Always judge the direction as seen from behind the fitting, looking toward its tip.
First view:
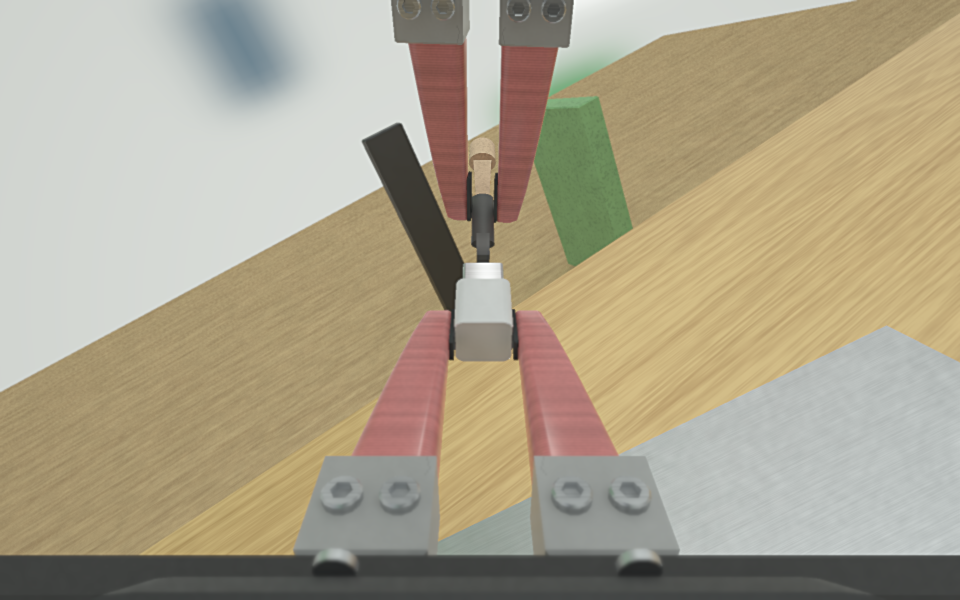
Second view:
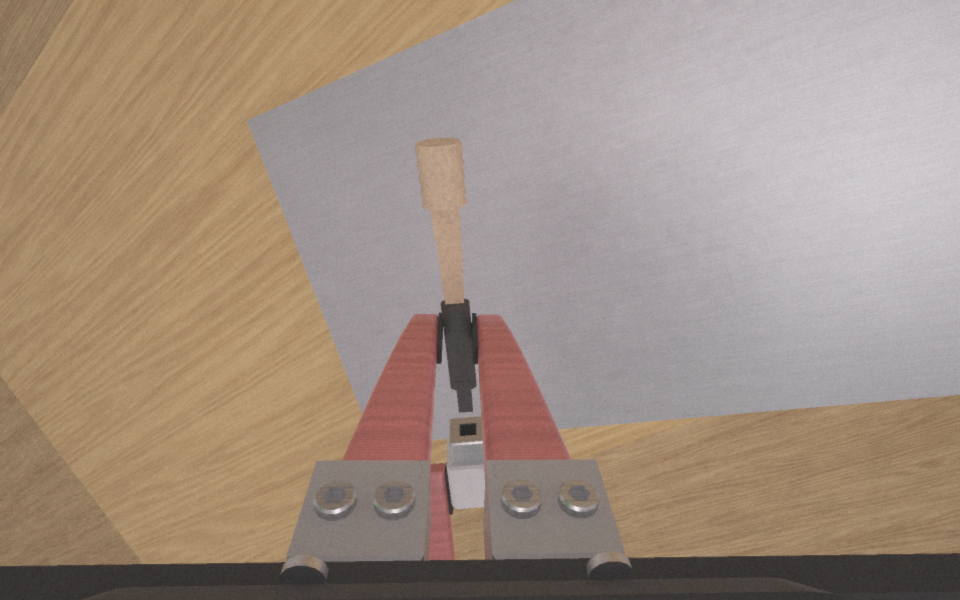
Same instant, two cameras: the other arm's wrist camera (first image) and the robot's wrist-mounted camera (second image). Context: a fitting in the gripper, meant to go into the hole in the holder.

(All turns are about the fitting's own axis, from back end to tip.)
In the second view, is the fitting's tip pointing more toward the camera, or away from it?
away
